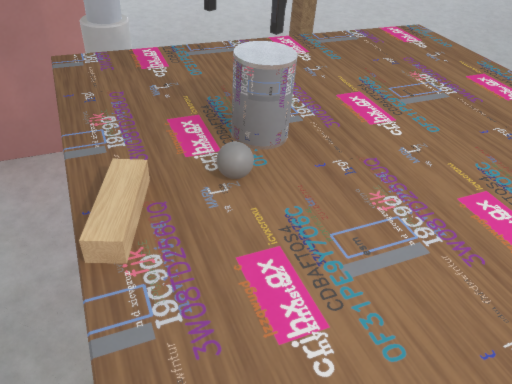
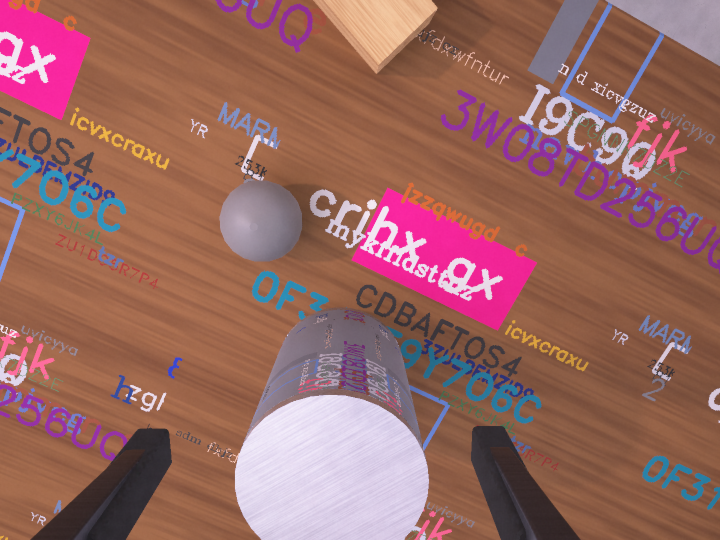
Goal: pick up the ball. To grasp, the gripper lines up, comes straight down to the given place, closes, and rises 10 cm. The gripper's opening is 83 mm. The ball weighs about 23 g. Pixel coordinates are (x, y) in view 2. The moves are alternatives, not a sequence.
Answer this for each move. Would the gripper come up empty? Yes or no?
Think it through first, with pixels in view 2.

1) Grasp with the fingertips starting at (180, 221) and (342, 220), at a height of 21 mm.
Way in: clear.
The fingers overlap it by 21 mm from their tips.
Width at the pads: 41 mm
Once gripped, the pads press on it head-on.
Weight: about 23 g
Center of mass: (261, 221), 1 mm horizontally from the middle of where it's gripped
The pads can hold that.
Answer: No

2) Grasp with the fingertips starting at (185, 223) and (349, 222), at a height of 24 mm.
Way in: clear.
The fingers overlap it by 18 mm from their tips.
Width at the pads: 40 mm
Once gripped, the pads press on it about 10° from head-on.
Weight: about 23 g
Center of mass: (261, 221), 1 mm horizontally from the middle of where it's gripped
The pads can hold that.
Answer: No

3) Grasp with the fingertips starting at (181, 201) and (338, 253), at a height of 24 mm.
Way in: clear.
The fingers overlap it by 18 mm from their tips.
Width at the pads: 39 mm
Once gripped, the pads press on it about 10° from head-on.
Weight: about 23 g
Center of mass: (261, 221), 3 mm horizontally from the middle of where it's gripped
The pads can hold that.
Answer: No

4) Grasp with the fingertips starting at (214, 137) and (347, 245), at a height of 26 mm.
Way in: clear.
The fingers overlap it by 9 mm from their tips.
They only catch its edge, so the first finger pushes it aside.
Answer: Yes

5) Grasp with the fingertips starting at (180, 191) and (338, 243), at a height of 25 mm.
Way in: clear.
The fingers overlap it by 17 mm from their tips.
Width at the pads: 39 mm
Once gripped, the pads press on it about 10° from head-on.
Weight: about 23 g
Center of mass: (261, 221), 2 mm horizontally from the middle of where it's gripped
The pads can hold that.
Answer: No
